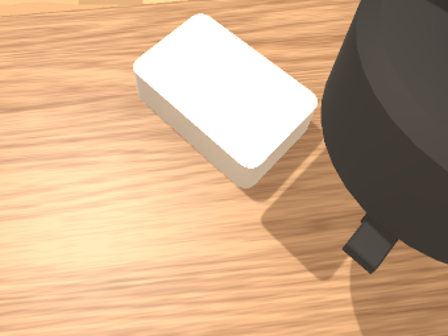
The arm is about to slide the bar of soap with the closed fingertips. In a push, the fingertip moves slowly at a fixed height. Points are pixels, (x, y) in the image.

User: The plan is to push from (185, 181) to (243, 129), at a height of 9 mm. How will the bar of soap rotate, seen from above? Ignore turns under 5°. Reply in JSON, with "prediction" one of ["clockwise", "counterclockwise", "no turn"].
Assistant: {"prediction": "counterclockwise"}
